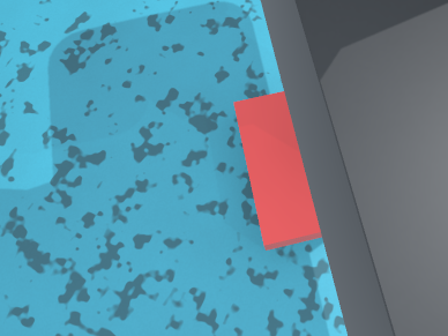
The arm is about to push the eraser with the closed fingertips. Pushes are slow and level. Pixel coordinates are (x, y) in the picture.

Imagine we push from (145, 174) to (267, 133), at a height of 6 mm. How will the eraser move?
It slides, and turns clockwise by about 40° (seen from above).
